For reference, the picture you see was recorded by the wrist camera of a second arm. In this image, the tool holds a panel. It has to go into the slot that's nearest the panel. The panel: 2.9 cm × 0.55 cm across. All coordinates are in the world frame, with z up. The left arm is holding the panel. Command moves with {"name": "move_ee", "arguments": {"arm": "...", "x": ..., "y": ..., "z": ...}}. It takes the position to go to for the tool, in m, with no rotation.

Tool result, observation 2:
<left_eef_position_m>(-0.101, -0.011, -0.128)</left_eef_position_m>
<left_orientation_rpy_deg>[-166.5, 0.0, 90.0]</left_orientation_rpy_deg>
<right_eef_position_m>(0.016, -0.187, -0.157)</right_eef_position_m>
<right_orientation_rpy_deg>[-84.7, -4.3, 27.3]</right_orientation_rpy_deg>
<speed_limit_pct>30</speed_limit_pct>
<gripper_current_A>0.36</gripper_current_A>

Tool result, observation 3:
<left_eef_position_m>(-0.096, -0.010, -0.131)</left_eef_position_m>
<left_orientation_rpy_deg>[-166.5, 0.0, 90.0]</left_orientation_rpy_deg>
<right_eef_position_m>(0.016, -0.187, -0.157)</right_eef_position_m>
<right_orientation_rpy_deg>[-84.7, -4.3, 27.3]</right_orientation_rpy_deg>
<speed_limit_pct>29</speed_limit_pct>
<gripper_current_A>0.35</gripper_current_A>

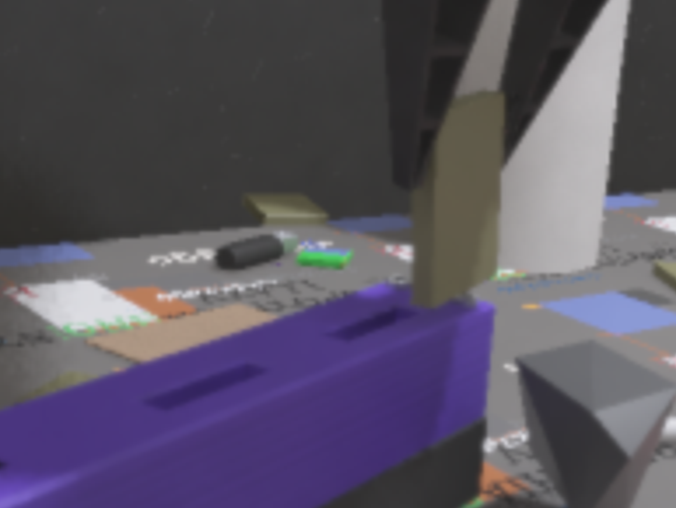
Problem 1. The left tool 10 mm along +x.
{"name": "move_ee", "arguments": {"arm": "left", "x": -0.086, "y": -0.010, "z": -0.131}}
